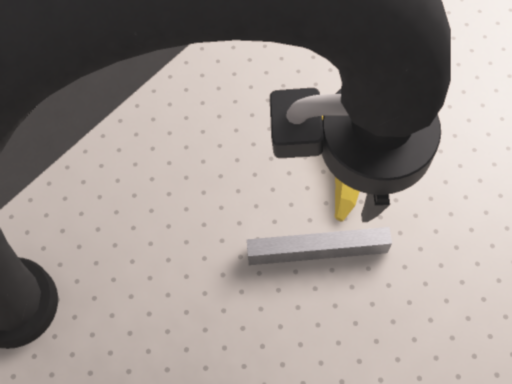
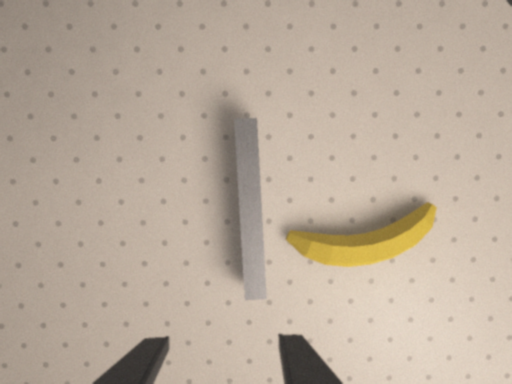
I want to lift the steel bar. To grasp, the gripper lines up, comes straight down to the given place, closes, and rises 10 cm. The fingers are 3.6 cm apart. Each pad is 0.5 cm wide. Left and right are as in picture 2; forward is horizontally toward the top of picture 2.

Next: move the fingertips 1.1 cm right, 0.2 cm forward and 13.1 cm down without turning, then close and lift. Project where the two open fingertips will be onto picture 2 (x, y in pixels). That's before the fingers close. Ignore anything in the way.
(231, 240) and (277, 240)

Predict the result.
The fingers miss it, and close on air.
